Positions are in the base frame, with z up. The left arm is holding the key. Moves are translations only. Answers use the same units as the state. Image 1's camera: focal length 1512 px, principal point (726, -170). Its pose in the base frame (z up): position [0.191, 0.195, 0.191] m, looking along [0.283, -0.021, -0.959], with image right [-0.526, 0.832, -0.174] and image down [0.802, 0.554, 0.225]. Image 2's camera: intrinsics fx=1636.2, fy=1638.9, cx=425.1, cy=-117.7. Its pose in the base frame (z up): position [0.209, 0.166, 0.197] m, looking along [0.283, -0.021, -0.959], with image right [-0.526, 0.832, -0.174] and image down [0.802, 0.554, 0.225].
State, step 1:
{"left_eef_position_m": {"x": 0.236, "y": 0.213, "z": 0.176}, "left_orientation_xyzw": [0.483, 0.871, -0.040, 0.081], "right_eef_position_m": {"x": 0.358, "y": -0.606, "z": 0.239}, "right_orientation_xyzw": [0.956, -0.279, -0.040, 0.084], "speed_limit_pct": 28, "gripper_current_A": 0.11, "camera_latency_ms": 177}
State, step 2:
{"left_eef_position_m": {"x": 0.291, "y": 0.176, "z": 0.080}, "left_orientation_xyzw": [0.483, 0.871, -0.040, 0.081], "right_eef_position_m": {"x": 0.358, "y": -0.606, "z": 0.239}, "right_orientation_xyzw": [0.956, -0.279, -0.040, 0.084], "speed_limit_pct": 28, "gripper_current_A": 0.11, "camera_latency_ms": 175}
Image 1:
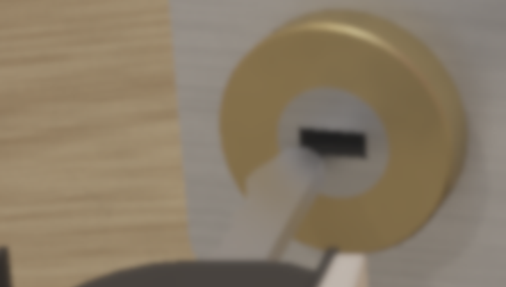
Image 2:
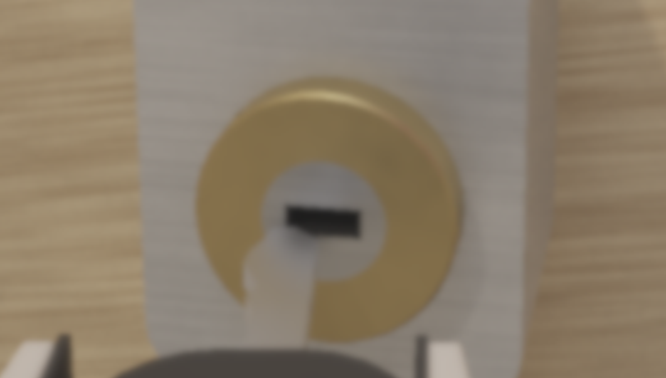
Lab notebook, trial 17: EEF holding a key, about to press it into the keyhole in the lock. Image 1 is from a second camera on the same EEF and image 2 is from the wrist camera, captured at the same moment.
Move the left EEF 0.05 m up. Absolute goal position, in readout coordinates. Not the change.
{"x": 0.291, "y": 0.176, "z": 0.130}
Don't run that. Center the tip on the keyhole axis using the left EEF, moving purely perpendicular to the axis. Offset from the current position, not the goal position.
{"x": -0.004, "y": 0.002, "z": 0.000}
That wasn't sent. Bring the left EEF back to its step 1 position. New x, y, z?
{"x": 0.236, "y": 0.213, "z": 0.176}
